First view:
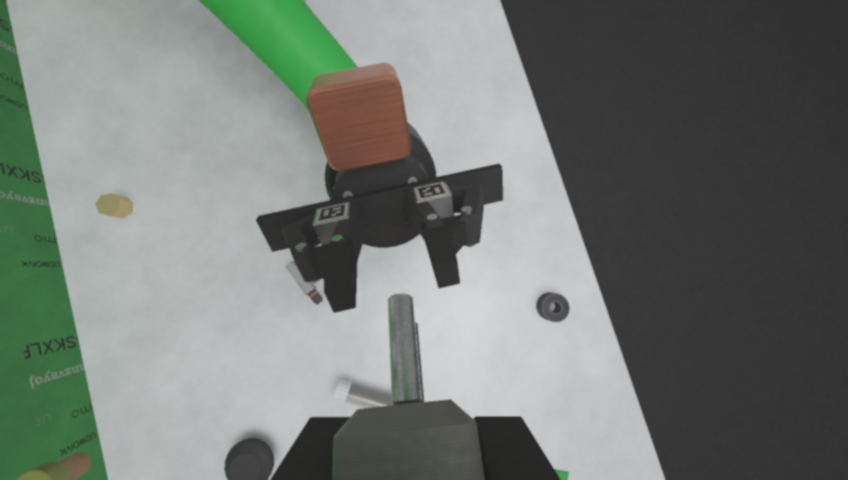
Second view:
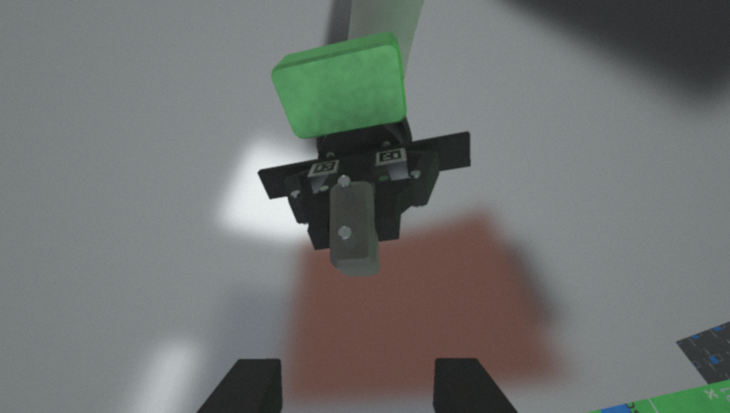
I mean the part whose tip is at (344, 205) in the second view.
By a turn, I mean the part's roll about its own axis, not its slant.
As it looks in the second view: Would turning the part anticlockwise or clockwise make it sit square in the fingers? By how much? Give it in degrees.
Anticlockwise, 3 degrees

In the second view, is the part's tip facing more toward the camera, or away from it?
Toward
